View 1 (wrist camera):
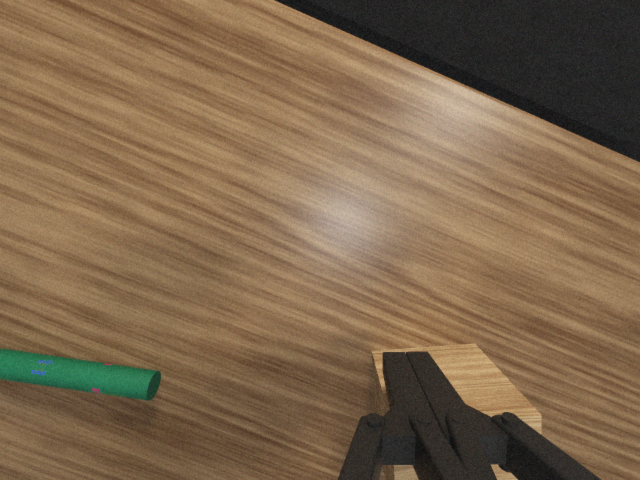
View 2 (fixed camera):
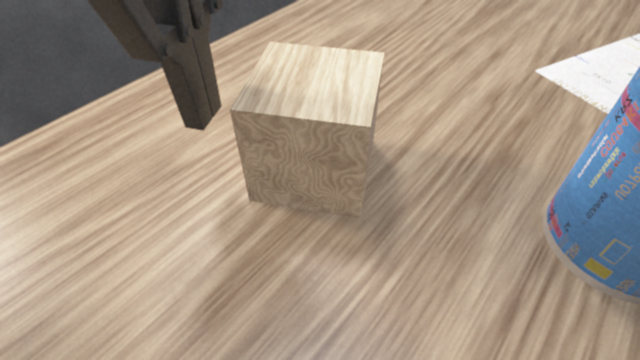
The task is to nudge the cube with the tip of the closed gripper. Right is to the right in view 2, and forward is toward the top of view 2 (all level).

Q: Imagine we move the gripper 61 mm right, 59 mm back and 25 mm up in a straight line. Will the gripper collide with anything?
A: Yes
